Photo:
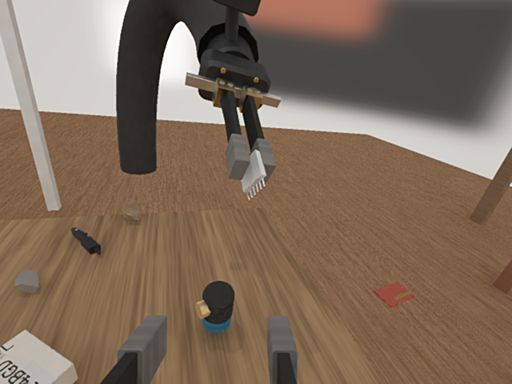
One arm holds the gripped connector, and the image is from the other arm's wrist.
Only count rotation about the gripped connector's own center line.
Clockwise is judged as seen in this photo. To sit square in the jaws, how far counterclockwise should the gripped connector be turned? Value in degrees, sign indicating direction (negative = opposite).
17
